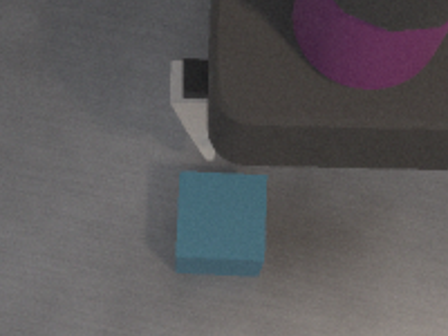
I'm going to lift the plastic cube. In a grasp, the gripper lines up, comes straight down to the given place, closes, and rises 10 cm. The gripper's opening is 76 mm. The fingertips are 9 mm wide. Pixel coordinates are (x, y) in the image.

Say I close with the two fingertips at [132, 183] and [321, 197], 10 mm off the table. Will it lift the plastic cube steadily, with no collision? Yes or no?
Yes
